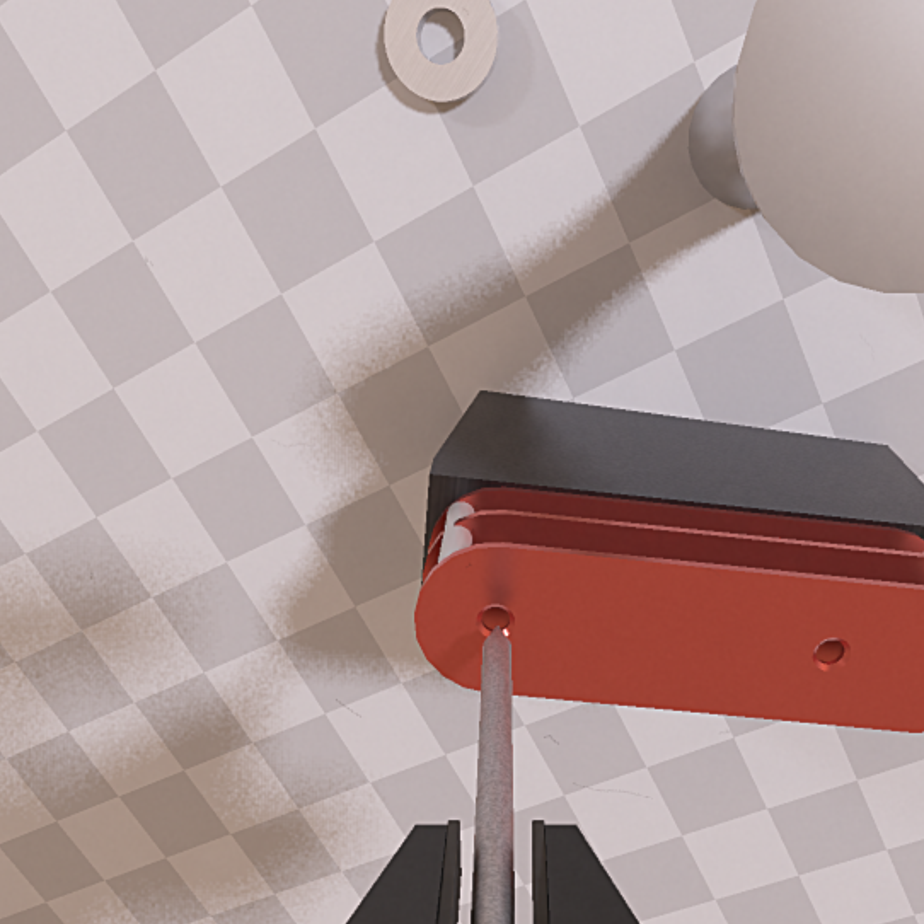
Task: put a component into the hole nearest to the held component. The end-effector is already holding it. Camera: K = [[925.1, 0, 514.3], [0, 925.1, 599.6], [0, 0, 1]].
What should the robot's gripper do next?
It's lined up and straight, so guide it straight in.
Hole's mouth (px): [495, 621]
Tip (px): [497, 627]
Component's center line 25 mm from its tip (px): [496, 714]
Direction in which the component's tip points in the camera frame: [-0.01, -0.43, 0.90]
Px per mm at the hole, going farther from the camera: 5.6
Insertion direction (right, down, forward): [0.00, -0.43, 0.90]
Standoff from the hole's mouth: 3.1 mm
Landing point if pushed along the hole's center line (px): [497, 619]
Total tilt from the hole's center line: 1°
